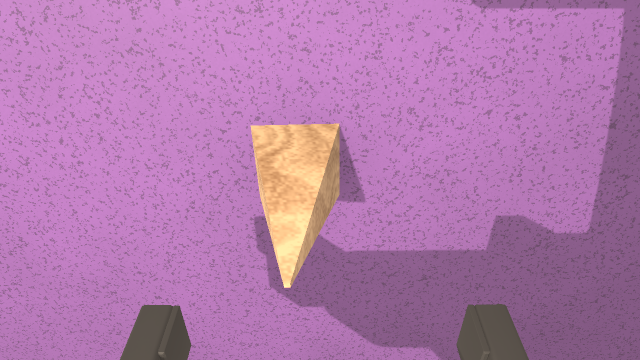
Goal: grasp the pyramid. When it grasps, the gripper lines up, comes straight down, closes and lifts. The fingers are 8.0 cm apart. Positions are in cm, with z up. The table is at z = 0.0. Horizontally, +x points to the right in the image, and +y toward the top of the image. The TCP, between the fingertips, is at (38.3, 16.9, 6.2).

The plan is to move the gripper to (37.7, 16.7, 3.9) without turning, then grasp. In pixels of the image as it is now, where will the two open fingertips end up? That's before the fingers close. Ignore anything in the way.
(185, 270) and (423, 270)

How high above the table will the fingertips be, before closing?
3.9 cm

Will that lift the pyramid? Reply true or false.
false
